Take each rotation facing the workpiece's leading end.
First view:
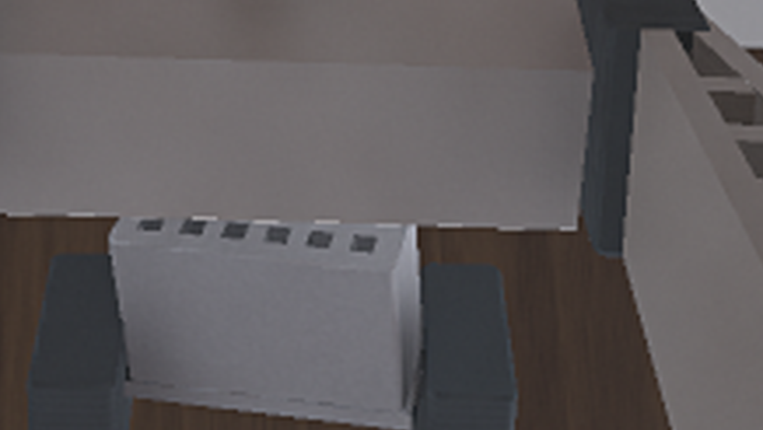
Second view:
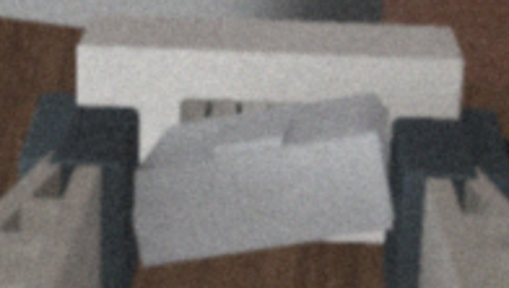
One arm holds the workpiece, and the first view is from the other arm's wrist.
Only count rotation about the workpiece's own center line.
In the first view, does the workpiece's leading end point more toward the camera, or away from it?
Toward

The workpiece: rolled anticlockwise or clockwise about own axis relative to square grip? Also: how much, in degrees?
14° clockwise
